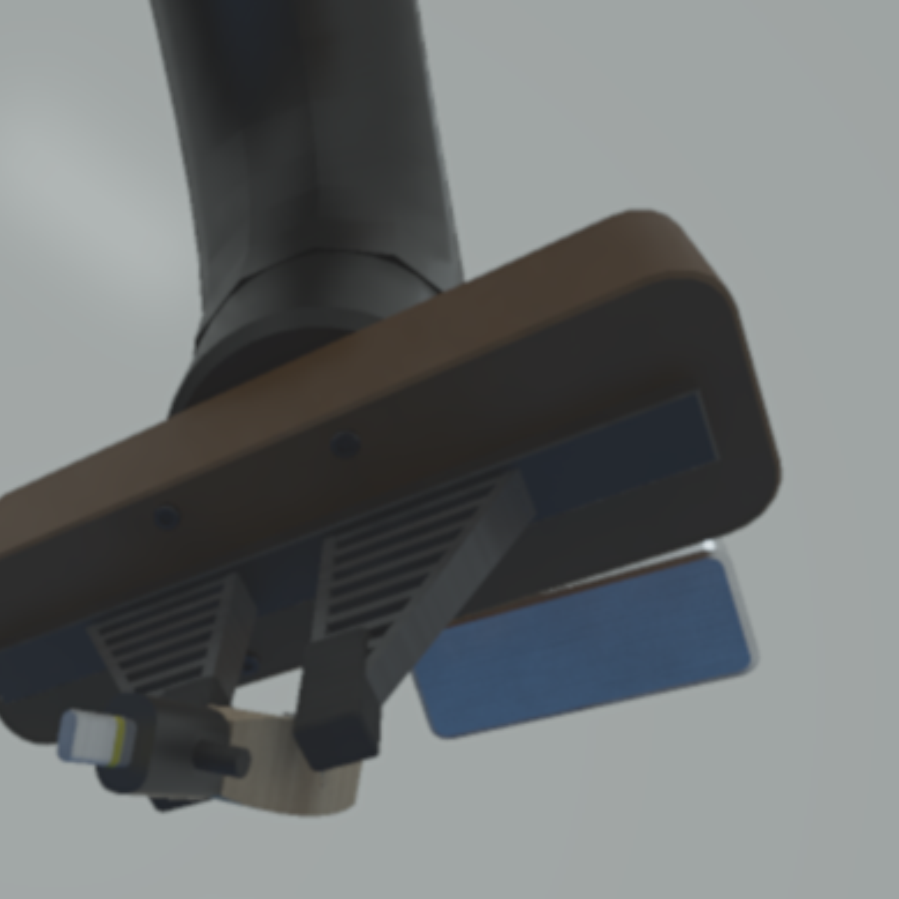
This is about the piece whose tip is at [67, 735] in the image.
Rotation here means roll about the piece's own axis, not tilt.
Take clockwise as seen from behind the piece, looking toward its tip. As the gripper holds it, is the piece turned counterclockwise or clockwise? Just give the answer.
Counterclockwise
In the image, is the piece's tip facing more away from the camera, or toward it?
Toward
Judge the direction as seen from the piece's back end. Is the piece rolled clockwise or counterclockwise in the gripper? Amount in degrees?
25.1° counterclockwise
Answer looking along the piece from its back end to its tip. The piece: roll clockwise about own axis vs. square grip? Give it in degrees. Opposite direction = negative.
-25.1
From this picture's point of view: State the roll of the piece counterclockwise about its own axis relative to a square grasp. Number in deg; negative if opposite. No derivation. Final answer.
-25.1
